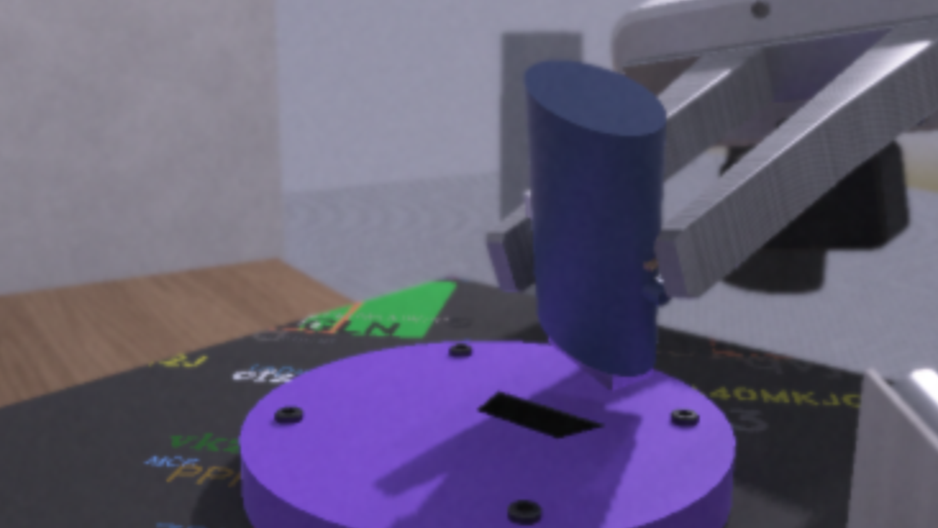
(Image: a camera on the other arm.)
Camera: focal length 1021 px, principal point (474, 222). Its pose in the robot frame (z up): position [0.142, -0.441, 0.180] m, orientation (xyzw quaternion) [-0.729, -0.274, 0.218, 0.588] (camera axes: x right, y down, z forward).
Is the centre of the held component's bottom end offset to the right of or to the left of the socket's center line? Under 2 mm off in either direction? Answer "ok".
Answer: Right
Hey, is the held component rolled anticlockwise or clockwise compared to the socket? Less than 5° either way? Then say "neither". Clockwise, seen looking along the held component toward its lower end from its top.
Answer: Clockwise
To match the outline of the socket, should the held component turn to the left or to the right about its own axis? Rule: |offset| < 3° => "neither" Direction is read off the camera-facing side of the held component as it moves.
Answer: Right
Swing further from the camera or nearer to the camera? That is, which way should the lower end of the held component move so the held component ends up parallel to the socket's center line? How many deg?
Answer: 27° nearer
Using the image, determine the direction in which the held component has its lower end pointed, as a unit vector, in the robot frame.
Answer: [-0.23, 0.39, -0.89]
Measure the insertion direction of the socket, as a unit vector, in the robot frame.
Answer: [0.00, 0.00, -1.00]
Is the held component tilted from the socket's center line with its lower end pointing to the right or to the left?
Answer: Right
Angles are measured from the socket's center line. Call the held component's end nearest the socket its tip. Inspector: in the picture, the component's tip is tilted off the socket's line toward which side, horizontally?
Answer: Right
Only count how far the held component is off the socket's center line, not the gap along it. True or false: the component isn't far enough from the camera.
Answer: False
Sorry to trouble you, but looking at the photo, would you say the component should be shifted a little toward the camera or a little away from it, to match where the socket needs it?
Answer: toward
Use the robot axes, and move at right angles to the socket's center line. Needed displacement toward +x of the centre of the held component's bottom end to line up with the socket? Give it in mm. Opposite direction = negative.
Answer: -2
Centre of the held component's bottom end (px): (595, 357)
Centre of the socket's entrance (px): (533, 415)
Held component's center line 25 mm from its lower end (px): (594, 258)
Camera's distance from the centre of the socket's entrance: 18.7 cm
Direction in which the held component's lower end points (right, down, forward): [0.08, 0.77, 0.63]
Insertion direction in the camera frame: [0.00, 0.98, 0.21]
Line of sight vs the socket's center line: 67°
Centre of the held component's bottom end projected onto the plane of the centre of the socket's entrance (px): (593, 391)
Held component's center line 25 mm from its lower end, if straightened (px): (598, 228)
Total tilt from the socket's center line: 27°
